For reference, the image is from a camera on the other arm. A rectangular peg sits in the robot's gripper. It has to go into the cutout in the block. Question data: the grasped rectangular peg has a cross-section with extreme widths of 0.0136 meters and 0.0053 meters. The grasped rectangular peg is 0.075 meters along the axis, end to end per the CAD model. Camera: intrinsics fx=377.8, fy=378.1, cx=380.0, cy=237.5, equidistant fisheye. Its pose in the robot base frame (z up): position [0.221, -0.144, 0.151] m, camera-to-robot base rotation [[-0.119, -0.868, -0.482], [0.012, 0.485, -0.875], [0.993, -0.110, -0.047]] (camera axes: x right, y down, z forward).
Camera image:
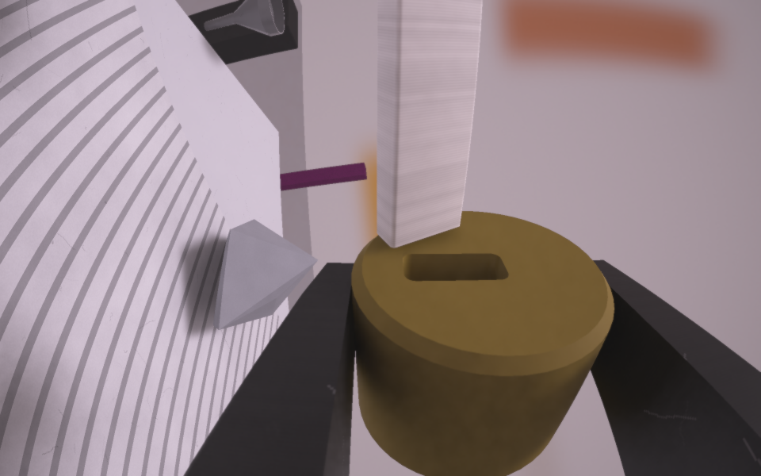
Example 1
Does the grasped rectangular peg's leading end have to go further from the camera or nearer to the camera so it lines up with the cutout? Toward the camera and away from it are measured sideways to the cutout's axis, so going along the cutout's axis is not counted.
nearer
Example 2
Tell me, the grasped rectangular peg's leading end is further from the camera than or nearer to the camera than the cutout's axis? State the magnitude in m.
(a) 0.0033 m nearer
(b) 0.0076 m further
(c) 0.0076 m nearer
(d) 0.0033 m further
b
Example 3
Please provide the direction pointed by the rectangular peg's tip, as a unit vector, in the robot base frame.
[-0.99, -0.10, -0.12]
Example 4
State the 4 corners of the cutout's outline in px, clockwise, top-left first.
(402, 253), (498, 253), (511, 279), (404, 281)
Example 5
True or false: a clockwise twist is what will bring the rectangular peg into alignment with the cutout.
True
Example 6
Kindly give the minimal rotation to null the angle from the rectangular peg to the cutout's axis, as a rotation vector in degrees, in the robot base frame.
[1, 0, -6]
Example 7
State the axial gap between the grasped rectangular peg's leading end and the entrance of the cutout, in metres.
0.0018 m
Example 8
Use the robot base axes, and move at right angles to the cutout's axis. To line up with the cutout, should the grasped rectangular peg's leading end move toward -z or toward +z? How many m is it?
+z, 0.0045 m
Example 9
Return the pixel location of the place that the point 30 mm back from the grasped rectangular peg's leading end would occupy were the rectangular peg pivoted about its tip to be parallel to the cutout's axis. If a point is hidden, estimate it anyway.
(426, 37)
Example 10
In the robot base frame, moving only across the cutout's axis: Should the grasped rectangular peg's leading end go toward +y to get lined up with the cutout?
yes
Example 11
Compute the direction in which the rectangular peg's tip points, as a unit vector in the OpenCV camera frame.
[-0.01, 0.82, 0.57]
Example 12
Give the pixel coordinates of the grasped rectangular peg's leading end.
(419, 228)
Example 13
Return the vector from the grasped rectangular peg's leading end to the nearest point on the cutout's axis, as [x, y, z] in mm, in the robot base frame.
[-0.5, 8.6, 4.5]
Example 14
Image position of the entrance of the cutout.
(455, 266)
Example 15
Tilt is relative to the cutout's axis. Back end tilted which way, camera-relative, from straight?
Toward the camera.
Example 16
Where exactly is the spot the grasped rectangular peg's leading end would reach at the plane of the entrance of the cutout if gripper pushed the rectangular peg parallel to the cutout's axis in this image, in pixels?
(418, 238)
